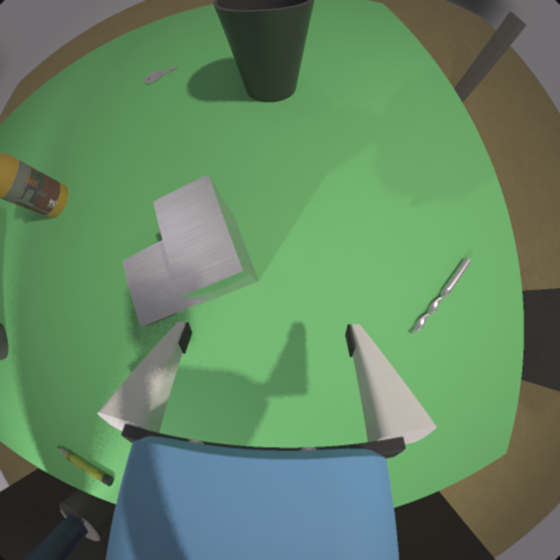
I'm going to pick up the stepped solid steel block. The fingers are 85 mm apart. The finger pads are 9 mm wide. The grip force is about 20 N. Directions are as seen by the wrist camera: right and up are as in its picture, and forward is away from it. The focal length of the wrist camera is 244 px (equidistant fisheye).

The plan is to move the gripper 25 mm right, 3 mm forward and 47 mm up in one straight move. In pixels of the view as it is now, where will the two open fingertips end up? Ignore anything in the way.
(235, 242) and (386, 244)

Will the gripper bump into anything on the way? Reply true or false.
true
